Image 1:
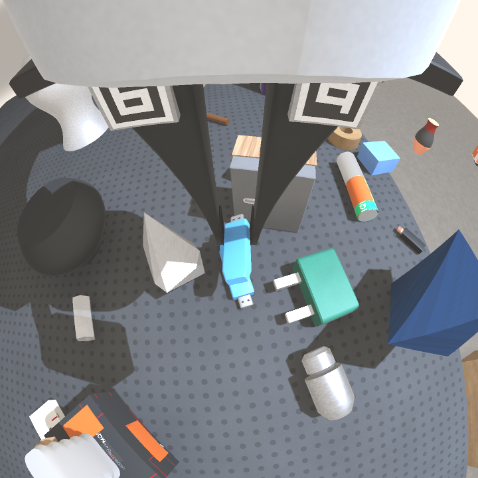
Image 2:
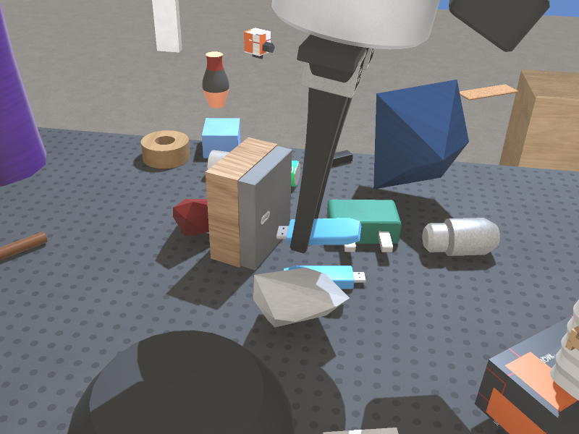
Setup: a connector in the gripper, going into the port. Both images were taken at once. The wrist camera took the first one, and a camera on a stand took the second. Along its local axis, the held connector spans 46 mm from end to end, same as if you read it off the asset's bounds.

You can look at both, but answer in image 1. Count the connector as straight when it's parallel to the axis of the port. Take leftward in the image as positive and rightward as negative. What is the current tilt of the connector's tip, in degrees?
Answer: 9°

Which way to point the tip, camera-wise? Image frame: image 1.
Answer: Toward the camera.

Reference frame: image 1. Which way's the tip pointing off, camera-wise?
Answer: Away from the camera.

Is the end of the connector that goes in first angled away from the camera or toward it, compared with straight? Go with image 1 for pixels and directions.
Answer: away

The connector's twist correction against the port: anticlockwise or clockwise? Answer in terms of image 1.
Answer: The twist correction is clockwise.

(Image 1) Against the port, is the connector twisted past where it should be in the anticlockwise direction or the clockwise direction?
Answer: anticlockwise

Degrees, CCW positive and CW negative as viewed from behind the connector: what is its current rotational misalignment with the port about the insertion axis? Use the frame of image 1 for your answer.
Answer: 21°

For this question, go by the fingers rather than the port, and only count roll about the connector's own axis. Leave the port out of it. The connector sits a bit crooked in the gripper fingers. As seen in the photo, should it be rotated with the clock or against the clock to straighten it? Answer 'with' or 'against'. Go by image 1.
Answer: with

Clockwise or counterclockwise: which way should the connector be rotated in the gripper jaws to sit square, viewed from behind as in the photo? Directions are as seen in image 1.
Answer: Clockwise

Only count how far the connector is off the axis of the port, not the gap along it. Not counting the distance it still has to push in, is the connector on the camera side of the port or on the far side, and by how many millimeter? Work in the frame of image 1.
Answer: On the far side, 3.3 mm.

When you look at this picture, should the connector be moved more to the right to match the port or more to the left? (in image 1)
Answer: right
